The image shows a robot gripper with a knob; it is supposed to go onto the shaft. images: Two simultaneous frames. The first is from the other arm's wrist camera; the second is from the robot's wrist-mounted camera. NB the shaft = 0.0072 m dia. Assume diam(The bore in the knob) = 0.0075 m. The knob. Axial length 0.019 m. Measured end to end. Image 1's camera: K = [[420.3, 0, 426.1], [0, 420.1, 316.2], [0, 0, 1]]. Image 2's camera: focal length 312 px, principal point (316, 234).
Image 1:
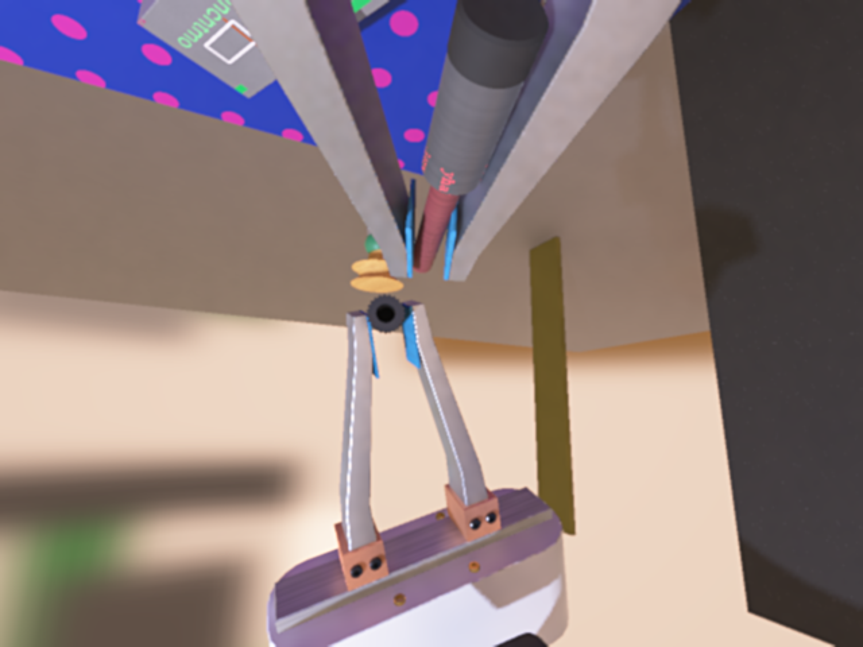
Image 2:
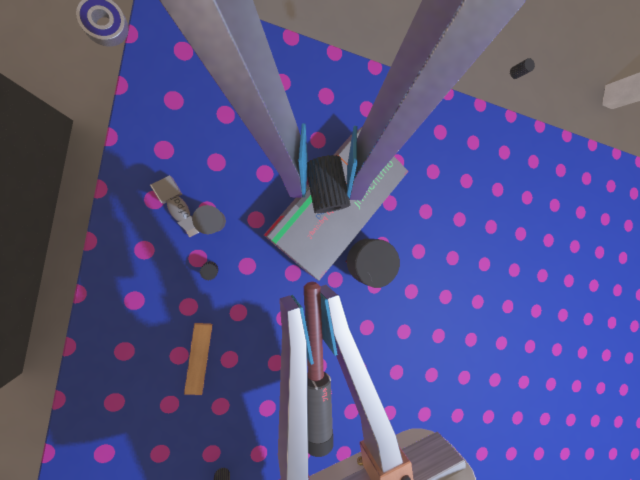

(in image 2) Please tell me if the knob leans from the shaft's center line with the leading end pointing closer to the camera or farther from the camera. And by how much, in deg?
Closer, 14.8°
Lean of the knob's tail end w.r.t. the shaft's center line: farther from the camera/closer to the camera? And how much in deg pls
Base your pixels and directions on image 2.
Farther, 14.8°
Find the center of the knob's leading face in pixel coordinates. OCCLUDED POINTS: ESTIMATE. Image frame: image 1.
(385, 313)
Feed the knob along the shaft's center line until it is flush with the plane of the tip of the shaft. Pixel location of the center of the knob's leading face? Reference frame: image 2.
(334, 284)
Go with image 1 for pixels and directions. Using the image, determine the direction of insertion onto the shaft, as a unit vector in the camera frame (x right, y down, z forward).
[0.16, -0.35, -0.92]
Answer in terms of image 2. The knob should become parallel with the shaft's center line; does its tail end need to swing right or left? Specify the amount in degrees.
Right, 8.9°
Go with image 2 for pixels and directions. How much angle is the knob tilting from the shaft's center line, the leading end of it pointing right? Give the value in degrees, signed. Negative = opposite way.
+8.9
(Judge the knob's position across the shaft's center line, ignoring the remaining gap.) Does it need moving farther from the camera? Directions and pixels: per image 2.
Yes.
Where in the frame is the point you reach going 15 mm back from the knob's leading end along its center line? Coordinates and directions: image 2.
(325, 172)
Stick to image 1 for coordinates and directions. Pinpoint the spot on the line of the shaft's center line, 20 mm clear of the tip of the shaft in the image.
(412, 290)
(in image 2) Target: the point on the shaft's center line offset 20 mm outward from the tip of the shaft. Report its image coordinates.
(309, 236)
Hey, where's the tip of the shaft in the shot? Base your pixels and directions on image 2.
(311, 283)
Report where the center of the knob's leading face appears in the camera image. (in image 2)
(332, 209)
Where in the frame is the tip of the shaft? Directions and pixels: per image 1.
(420, 264)
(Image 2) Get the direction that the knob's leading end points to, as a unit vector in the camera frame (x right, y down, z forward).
[0.19, 0.98, -0.08]
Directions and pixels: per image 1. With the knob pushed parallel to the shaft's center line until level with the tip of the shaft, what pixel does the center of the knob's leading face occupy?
(393, 277)
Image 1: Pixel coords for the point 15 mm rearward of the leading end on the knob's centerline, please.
(386, 316)
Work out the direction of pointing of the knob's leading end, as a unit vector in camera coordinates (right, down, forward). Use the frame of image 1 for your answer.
[0.08, -0.07, -0.99]
